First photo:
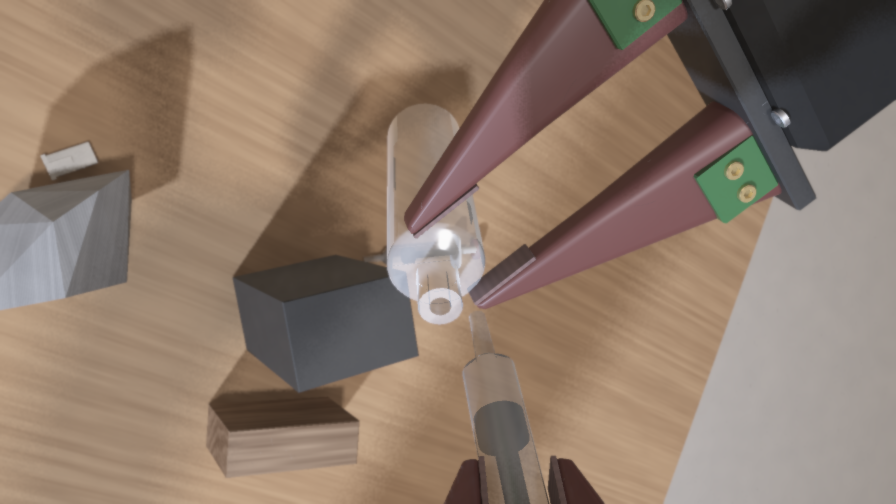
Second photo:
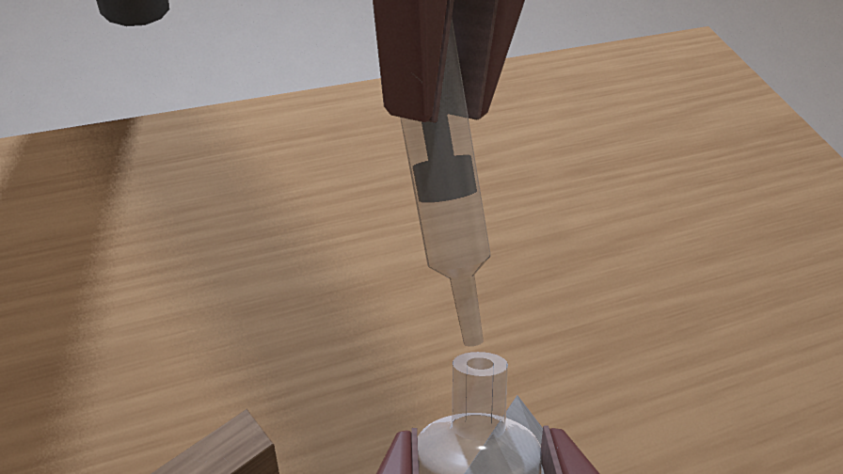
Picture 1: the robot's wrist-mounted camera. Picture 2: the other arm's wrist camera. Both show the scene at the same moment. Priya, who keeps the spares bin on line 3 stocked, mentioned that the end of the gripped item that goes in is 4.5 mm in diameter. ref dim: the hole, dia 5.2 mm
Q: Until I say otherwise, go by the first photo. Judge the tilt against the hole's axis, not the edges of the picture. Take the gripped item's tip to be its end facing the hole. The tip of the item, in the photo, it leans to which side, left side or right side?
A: left
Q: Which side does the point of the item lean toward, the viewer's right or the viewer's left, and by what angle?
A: The viewer's left, 3°
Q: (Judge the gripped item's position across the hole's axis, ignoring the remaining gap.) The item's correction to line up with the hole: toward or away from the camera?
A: Away
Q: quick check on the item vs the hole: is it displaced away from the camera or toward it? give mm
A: toward the camera, 2.0 mm
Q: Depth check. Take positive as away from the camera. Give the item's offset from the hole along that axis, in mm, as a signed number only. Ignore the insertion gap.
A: -2.0
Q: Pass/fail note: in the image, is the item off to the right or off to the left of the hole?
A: Off to the right
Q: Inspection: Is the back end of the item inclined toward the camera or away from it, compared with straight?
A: The back end is inclined 10° away from the camera.
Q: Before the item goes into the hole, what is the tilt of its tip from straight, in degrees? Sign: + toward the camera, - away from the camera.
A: +10°
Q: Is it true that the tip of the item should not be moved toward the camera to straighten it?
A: Yes
